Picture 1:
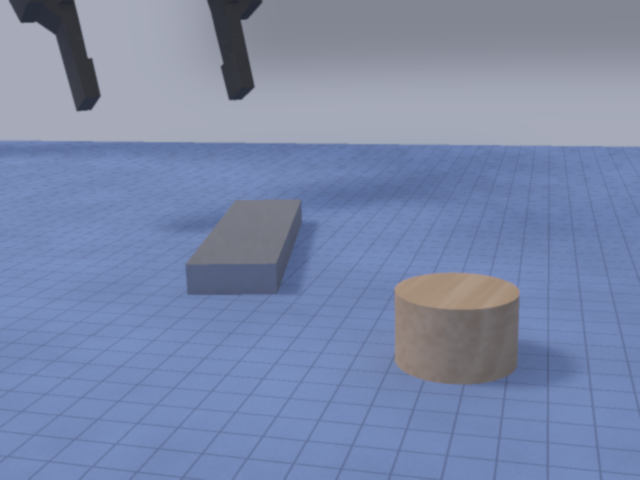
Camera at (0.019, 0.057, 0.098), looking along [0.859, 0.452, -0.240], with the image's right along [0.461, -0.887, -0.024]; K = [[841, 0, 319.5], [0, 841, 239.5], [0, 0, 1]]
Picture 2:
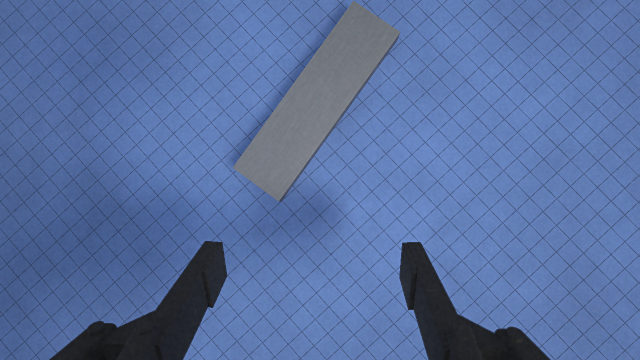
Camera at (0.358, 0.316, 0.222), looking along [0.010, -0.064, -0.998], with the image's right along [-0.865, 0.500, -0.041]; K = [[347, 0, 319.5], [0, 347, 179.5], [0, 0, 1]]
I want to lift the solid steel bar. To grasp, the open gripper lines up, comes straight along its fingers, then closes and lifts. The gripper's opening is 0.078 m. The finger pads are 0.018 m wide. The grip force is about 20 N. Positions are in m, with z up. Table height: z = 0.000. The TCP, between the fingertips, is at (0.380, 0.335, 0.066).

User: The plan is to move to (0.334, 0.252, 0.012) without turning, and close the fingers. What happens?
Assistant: It slips out of the fingers as they lift.

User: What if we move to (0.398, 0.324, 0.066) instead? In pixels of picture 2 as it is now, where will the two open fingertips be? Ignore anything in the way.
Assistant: (179, 256) and (352, 257)

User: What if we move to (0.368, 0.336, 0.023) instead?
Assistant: (268, 236) and (406, 236)
